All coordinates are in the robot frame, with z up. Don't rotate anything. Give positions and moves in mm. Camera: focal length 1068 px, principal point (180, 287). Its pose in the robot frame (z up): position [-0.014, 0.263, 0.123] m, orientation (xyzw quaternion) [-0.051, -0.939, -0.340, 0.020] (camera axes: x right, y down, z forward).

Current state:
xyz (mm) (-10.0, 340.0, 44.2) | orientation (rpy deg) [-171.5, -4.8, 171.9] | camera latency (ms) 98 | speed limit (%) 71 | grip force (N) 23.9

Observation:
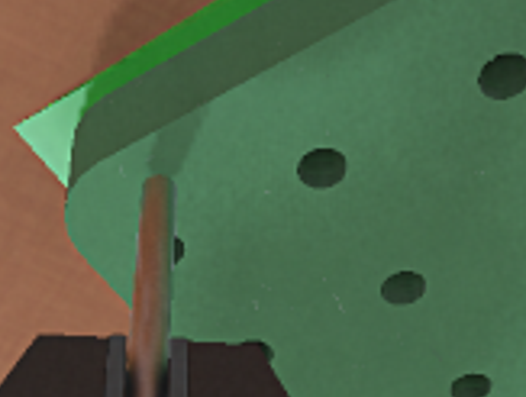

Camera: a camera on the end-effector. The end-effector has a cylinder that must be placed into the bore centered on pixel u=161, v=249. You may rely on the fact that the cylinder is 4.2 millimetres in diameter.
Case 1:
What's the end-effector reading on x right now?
-10.0
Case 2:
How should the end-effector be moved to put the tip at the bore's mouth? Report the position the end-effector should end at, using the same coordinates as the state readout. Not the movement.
(-9.3, 351.3, 41.3)
